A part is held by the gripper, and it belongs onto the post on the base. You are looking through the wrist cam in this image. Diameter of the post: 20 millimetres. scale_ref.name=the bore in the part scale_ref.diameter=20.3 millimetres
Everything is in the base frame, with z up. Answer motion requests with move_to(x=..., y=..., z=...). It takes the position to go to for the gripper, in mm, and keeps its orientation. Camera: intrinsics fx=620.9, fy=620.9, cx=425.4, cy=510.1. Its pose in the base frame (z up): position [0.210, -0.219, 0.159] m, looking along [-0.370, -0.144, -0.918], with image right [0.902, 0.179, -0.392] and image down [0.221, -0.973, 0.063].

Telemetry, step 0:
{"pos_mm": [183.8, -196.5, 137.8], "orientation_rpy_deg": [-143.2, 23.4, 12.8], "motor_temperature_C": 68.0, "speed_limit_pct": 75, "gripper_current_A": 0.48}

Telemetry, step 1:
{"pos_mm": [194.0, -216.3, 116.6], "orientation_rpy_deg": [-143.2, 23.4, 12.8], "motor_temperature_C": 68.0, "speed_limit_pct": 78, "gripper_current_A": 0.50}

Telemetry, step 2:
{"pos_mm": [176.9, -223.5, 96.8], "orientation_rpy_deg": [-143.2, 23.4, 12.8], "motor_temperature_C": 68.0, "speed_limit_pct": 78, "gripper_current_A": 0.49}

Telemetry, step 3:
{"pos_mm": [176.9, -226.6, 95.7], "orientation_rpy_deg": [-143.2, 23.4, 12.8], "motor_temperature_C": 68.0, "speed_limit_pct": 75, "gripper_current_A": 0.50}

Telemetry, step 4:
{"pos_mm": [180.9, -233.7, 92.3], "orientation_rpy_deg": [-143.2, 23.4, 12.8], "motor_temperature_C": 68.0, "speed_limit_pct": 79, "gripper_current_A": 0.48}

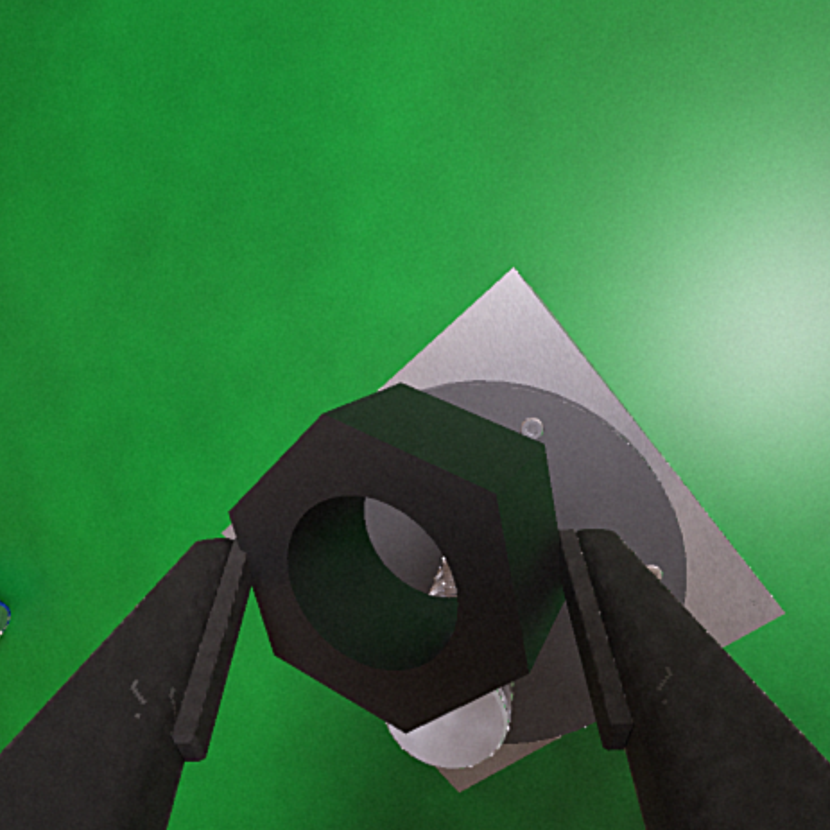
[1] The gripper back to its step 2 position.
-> move_to(x=176.9, y=-223.5, z=96.8)
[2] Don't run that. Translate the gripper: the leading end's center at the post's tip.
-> move_to(x=183.3, y=-264.5, z=79.5)
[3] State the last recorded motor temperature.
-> 68.0 C
